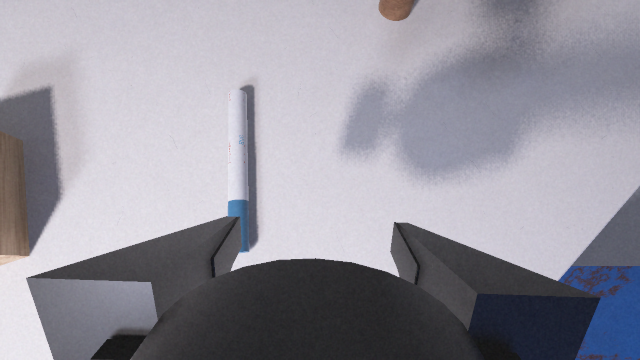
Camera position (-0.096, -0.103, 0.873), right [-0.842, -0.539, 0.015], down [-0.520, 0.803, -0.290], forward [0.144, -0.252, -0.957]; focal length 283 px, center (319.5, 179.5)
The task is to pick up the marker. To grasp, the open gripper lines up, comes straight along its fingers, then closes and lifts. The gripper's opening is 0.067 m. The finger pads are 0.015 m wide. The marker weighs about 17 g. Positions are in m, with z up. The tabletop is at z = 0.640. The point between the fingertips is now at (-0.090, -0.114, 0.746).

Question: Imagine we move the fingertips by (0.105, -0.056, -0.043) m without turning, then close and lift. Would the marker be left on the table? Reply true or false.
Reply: true

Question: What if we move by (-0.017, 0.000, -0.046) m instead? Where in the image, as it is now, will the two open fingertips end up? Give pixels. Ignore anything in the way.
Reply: (283, 256) and (397, 260)

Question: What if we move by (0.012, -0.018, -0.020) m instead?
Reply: (253, 195) and (378, 199)

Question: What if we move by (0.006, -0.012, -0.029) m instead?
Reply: (259, 212) and (379, 217)

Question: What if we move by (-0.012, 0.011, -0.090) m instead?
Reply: (275, 267) and (367, 271)

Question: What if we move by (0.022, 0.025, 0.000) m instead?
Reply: (166, 252) and (320, 258)

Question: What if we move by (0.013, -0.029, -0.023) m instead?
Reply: (265, 179) and (386, 183)

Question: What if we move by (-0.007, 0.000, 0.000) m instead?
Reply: (254, 240) and (406, 246)
